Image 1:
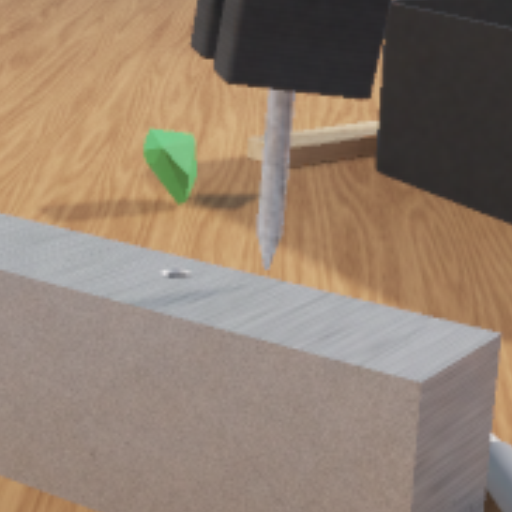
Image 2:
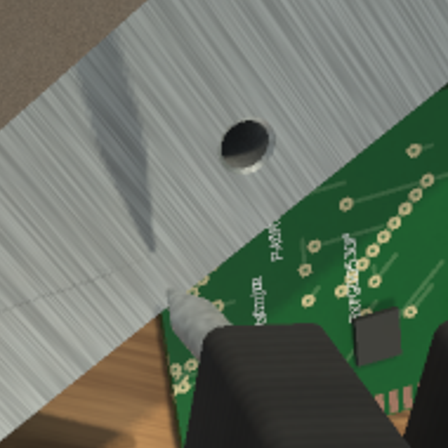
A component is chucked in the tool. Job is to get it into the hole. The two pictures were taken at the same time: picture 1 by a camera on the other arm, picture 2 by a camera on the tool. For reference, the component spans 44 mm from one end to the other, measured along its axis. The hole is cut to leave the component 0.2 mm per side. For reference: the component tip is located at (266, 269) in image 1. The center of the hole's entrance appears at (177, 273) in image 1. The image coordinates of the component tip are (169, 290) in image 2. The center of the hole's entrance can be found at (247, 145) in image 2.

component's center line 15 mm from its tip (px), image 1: (274, 181)
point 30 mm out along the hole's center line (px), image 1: (180, 95)
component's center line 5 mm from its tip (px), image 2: (187, 312)
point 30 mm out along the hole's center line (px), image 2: (417, 249)
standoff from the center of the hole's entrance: 2.2 mm
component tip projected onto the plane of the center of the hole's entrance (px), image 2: (161, 282)
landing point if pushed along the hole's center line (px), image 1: (265, 282)

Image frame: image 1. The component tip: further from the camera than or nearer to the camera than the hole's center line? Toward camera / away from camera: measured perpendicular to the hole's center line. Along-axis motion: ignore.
nearer

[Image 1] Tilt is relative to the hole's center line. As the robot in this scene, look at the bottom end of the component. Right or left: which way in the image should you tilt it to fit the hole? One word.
right

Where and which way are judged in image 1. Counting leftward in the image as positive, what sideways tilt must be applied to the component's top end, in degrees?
3°

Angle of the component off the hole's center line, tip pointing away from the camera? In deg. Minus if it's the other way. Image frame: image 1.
-1

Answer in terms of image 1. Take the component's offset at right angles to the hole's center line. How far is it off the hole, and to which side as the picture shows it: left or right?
14.8 mm to the right

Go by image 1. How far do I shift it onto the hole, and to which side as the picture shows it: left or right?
14.8 mm to the left
